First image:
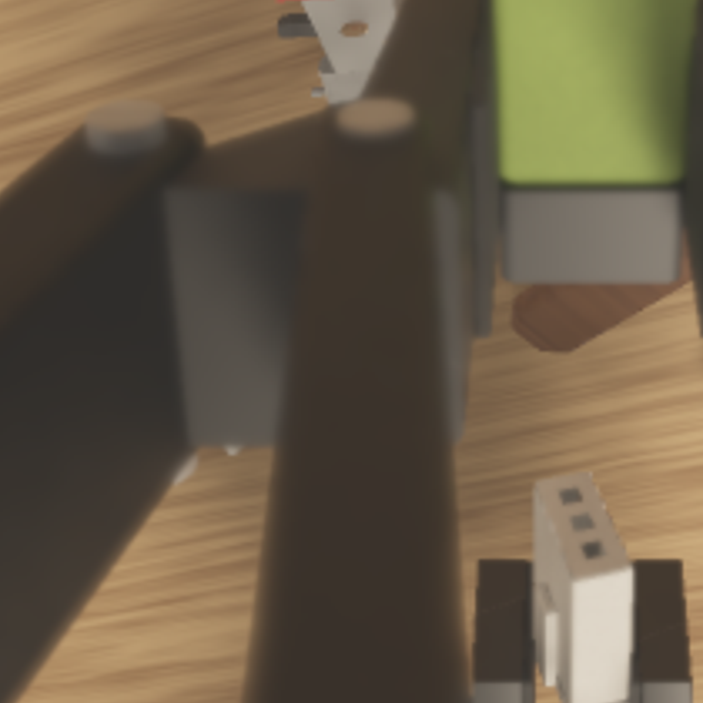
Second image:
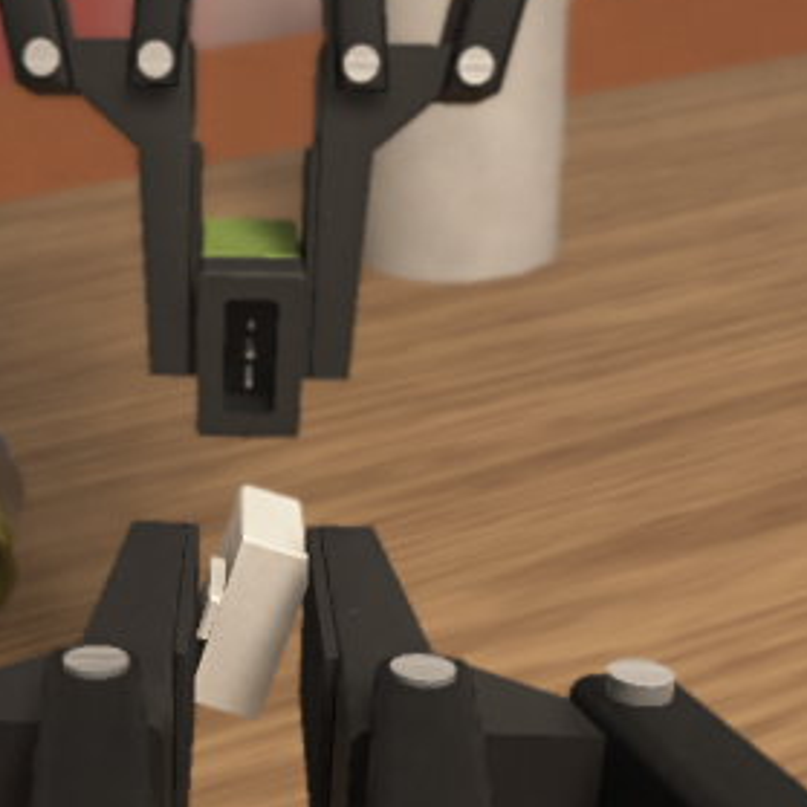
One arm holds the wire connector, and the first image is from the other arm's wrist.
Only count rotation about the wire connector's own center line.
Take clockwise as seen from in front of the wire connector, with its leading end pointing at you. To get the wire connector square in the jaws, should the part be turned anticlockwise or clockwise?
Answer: clockwise

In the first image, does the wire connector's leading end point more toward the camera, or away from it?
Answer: toward
